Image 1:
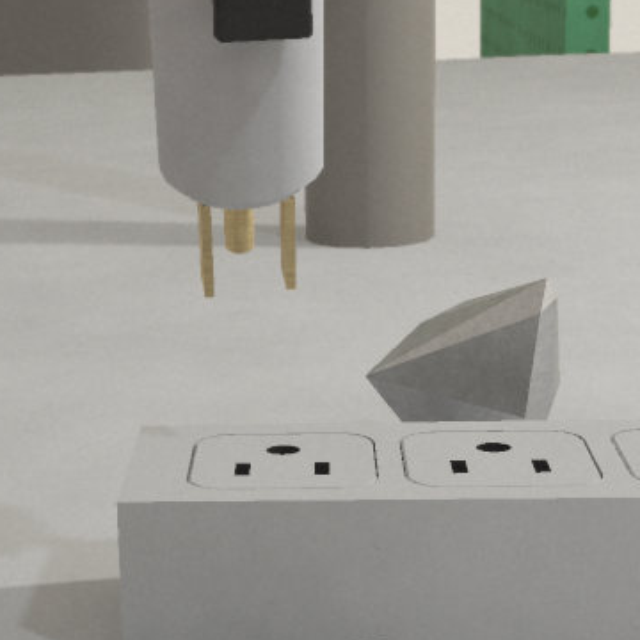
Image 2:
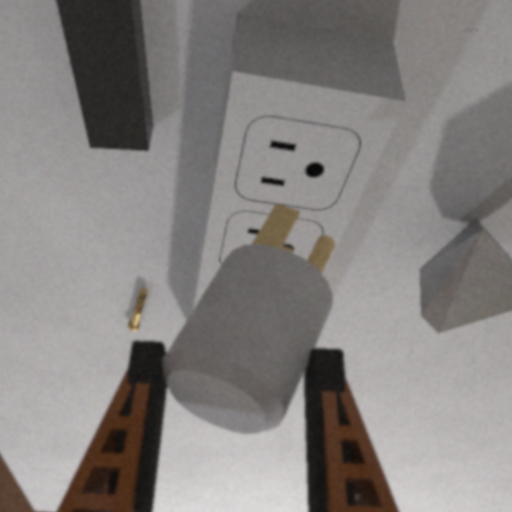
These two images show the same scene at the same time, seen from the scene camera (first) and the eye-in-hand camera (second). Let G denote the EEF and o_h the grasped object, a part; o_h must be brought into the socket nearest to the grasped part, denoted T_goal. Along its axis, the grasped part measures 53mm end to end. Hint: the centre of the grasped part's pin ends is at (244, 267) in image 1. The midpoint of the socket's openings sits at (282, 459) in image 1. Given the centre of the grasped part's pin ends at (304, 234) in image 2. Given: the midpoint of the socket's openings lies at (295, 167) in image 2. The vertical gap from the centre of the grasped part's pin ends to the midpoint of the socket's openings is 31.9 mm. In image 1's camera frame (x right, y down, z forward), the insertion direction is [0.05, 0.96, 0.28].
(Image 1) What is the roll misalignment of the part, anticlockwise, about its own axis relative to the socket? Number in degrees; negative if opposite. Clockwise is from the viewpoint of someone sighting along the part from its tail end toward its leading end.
+8
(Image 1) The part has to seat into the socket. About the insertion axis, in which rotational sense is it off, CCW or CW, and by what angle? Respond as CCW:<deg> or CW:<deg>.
CCW:8
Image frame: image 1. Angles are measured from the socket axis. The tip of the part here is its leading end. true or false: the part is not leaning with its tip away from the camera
false
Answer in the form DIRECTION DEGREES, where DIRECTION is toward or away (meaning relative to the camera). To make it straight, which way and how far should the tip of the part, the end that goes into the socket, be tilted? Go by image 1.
toward 22
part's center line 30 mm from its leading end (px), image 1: (238, 96)
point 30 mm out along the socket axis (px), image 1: (279, 278)
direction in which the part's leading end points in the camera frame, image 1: [0.08, 0.79, 0.61]
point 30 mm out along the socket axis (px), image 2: (297, 243)
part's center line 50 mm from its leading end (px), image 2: (222, 391)
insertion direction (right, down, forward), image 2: [0.05, -0.85, 0.52]
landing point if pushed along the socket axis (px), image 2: (301, 151)
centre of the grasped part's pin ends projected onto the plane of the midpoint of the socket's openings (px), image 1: (248, 459)
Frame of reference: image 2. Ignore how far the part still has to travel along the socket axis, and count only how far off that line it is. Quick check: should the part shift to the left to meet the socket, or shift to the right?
It should shift to the left.
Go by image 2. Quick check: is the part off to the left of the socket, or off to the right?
It's off to the right.
